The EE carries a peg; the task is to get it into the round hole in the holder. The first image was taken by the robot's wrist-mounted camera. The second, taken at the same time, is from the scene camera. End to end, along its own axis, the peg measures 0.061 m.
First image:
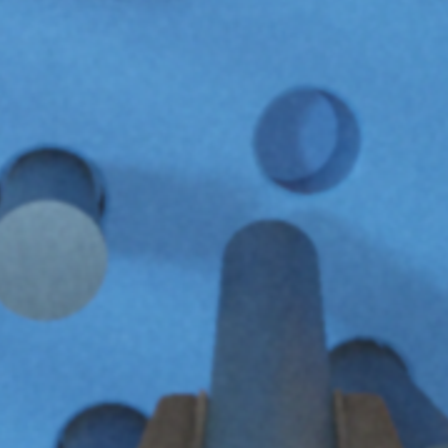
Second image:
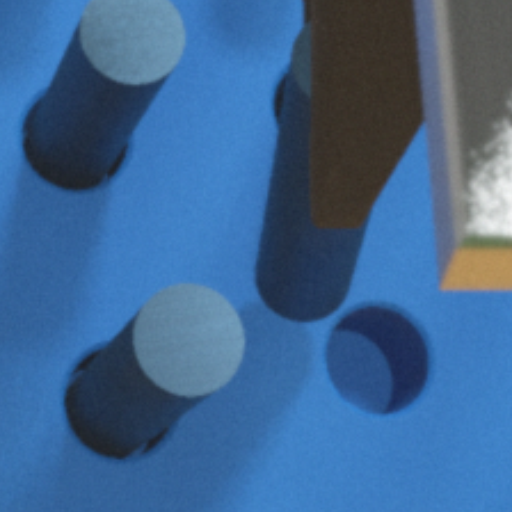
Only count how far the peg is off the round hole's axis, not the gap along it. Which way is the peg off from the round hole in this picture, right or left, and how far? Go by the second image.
Left, 15.0 mm

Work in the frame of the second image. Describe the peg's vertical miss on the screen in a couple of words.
Too far up

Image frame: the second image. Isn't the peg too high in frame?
Yes

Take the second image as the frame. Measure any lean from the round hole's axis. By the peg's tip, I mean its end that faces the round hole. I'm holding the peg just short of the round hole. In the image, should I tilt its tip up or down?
Up

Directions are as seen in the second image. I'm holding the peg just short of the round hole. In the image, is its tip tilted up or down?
Down

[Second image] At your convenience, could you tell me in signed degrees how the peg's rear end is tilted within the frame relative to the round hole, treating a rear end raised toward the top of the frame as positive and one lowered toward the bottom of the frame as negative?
+9°

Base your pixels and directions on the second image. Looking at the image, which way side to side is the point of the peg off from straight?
Right

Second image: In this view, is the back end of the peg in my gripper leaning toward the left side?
Yes

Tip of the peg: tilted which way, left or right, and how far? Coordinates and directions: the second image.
10° to the right
